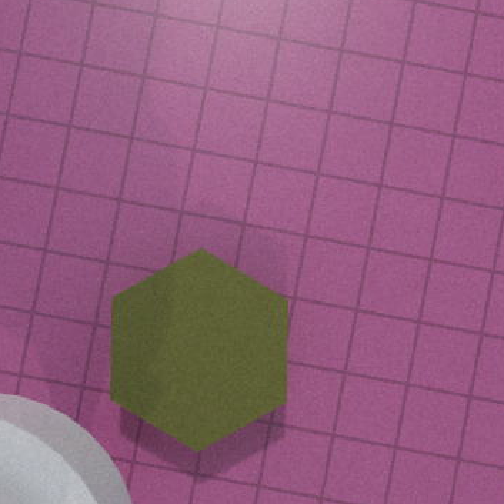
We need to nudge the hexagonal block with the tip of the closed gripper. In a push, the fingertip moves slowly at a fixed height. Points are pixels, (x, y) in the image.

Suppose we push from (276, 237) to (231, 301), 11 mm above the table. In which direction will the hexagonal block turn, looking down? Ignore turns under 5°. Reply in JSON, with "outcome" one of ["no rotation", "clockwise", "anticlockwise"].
{"outcome": "no rotation"}
